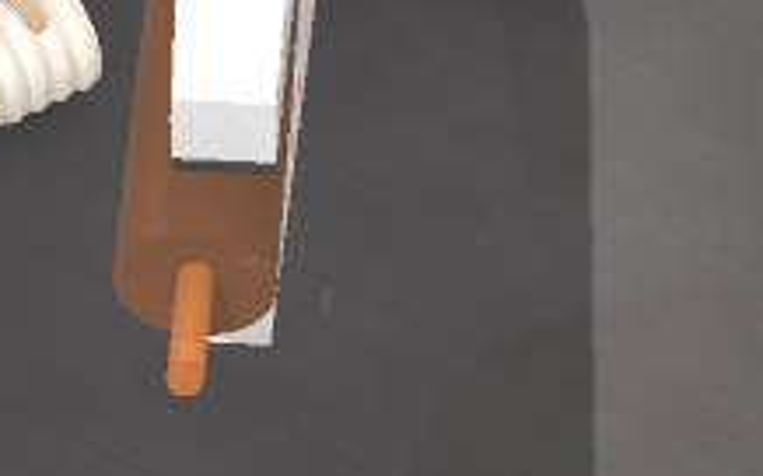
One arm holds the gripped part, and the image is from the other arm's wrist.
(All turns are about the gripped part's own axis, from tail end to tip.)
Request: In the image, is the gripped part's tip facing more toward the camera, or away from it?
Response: Toward
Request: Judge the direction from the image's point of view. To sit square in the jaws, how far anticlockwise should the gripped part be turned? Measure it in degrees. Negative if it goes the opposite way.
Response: 5.1
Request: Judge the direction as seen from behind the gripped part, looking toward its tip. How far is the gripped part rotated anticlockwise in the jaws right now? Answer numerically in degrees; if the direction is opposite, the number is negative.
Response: 5.1
